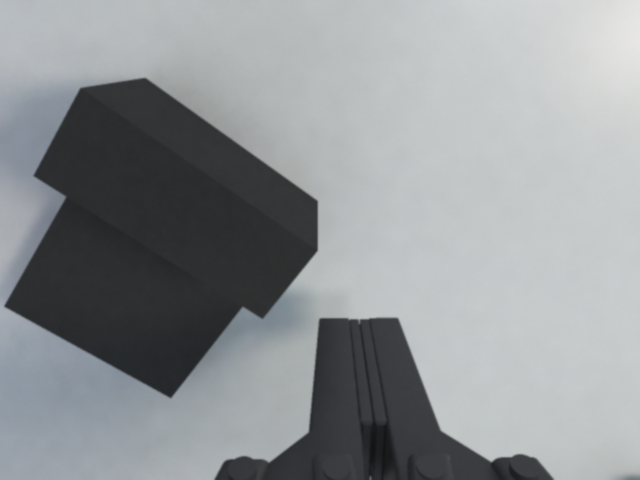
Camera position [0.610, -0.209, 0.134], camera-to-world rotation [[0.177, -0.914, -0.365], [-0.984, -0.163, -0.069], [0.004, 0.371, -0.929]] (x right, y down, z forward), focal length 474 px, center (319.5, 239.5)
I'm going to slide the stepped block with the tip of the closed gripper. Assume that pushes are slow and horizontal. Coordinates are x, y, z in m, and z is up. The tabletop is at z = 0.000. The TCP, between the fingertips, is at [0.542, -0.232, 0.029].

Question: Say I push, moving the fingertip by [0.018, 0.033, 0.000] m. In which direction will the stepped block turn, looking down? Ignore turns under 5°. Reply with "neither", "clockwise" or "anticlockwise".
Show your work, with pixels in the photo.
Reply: The push goes from [358, 343] to [241, 260].
In the photo, it goes mostly left.
The center of mass is at [174, 230]. Projected to the push's height, it's at [156, 252].
The push's line passes above the center of mass.
Pushing left, above the center of mass, turns it counterclockwise.
Answer: anticlockwise
